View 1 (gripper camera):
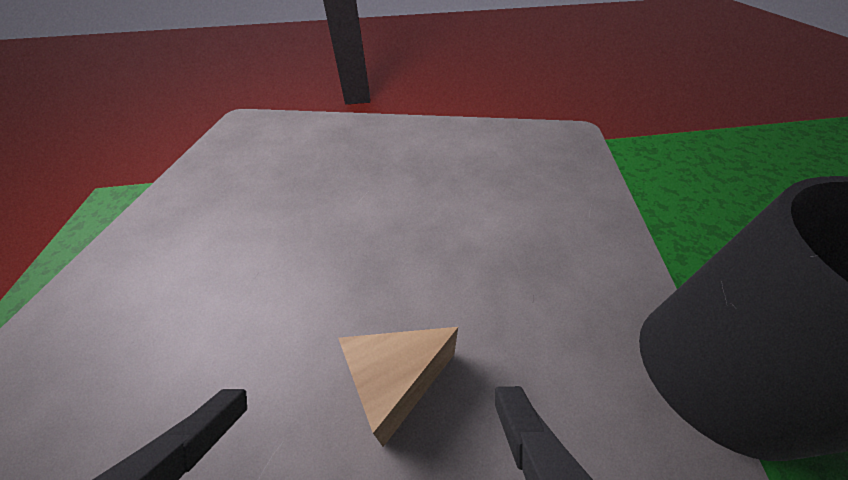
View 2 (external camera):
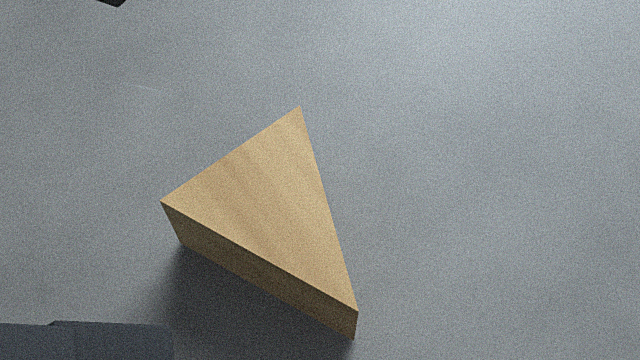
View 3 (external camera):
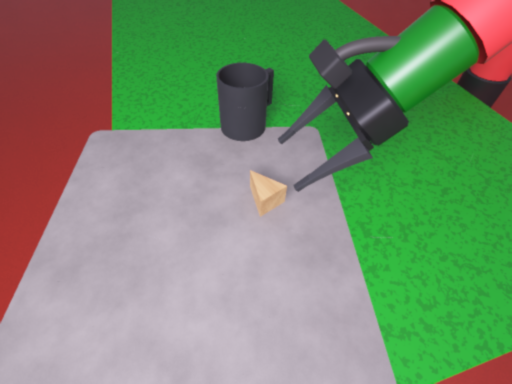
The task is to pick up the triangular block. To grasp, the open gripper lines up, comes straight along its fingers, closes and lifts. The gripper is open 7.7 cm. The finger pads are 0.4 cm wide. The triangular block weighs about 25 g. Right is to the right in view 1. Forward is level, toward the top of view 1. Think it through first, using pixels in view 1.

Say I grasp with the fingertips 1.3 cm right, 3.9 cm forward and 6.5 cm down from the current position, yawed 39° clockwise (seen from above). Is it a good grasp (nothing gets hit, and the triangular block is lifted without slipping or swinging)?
Open fingertips: [368, 315] and [479, 402]
Their height above the table: 0.8 cm
Way in: clear.
The fingers overlap it by 4.0 cm from their tips.
Width at the pads: 3.9 cm
Once gripped, the pads press on it head-on.
Weight: about 25 g
Center of mass: [394, 374]
The pads can hold that.
Answer: Yes
